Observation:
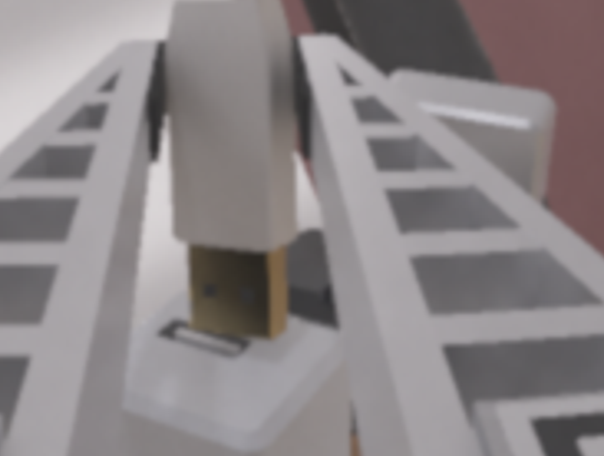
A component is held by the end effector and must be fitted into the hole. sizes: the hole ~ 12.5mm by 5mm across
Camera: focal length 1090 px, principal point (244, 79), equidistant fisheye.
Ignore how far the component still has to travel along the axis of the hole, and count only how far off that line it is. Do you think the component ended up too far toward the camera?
Yes
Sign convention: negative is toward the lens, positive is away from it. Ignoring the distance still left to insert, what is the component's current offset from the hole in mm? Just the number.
-3.1
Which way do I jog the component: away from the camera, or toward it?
away
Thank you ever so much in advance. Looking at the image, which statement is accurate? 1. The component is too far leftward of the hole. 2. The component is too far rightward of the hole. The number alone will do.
2
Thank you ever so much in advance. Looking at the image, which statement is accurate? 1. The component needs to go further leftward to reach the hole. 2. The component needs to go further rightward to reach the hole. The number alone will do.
1
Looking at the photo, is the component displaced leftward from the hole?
No
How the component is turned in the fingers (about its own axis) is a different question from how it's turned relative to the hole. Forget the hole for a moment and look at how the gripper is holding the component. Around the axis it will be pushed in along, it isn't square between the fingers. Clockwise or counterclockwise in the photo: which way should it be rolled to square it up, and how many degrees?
counterclockwise, 29 degrees
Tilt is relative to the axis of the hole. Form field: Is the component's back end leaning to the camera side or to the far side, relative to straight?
The back end leans 14° to the far side.
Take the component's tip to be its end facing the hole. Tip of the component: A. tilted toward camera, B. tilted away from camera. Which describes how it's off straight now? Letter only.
A
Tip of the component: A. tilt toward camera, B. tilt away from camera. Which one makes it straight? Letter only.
B
